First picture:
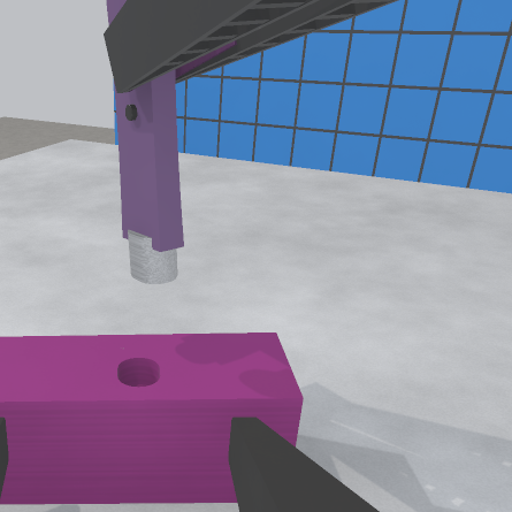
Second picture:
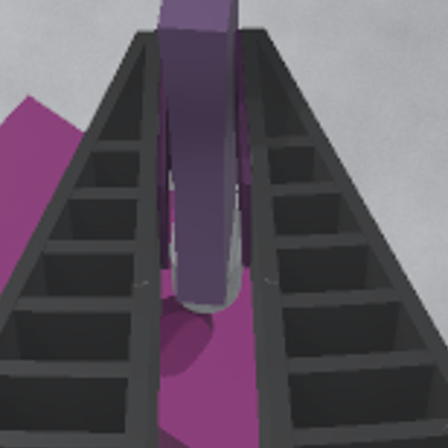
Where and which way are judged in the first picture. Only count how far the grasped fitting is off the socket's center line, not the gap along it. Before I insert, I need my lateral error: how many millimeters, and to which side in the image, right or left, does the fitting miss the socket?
4.5 mm, right

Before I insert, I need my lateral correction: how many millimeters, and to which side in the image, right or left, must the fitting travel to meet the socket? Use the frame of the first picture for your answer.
4.5 mm, left

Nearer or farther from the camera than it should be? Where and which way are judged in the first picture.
farther

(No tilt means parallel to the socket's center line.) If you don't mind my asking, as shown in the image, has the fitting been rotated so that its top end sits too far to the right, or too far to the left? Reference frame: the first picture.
Its top end sits 3° too far to the left.

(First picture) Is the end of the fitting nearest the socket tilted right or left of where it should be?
right

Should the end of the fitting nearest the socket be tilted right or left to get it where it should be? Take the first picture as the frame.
left

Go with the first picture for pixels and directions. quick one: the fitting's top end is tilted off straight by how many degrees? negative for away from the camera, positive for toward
-5°

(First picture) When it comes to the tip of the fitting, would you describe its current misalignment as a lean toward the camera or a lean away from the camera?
Toward

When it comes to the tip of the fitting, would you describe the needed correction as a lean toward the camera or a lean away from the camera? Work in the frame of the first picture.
Away
